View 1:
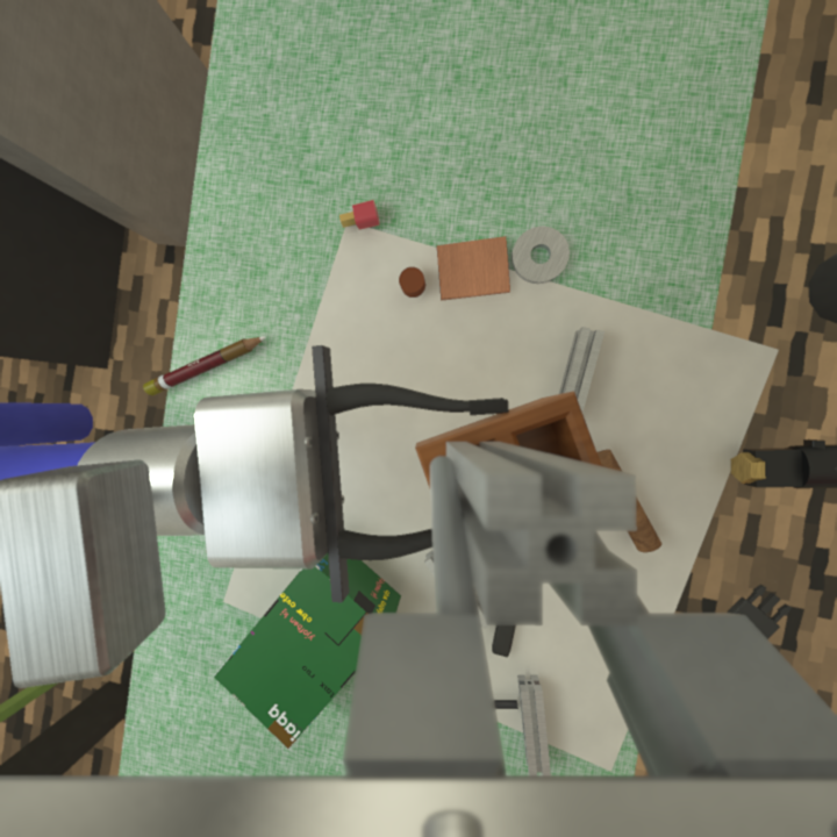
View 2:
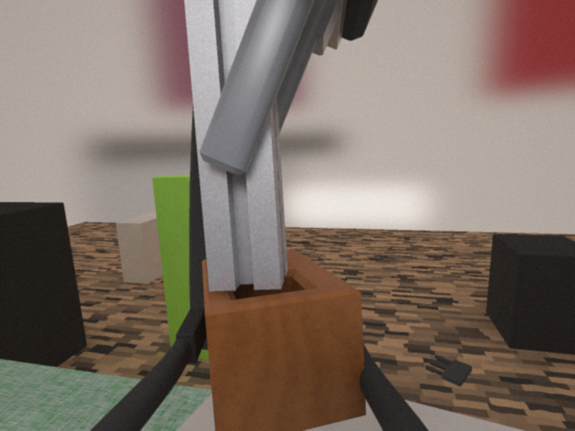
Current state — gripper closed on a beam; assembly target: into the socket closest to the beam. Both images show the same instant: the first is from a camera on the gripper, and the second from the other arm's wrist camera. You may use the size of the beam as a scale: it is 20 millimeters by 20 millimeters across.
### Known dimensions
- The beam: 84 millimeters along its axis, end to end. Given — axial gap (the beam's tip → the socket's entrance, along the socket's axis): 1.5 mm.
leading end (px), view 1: (472, 468)
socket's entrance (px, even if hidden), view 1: (476, 479)
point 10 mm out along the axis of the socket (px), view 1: (480, 483)
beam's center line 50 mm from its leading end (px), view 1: (503, 496)
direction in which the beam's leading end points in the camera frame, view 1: [0.02, 0.02, 1.00]
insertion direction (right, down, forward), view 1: [0.01, 0.03, 1.00]
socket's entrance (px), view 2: (267, 282)
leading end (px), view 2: (251, 279)
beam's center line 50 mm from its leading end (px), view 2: (239, 110)
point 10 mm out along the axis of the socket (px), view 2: (264, 250)
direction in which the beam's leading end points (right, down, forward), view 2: [0.06, 0.99, 0.10]
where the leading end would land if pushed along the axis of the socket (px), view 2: (252, 284)
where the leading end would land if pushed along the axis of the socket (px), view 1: (472, 467)

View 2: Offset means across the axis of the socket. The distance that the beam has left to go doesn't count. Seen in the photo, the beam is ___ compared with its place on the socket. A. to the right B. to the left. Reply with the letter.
B

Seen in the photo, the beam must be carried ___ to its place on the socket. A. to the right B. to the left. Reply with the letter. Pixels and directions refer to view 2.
A

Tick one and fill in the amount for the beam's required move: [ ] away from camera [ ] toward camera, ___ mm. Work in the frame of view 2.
Away from camera, 0.7 mm

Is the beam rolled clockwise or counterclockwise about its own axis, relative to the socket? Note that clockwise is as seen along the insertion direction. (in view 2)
clockwise

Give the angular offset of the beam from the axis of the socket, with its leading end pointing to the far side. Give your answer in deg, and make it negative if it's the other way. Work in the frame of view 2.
1

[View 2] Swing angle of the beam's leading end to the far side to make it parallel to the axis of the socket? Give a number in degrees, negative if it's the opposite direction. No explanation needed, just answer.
-1

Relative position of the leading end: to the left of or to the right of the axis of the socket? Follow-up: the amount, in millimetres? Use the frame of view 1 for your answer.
left, 1.6 mm

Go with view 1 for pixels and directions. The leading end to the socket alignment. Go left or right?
right
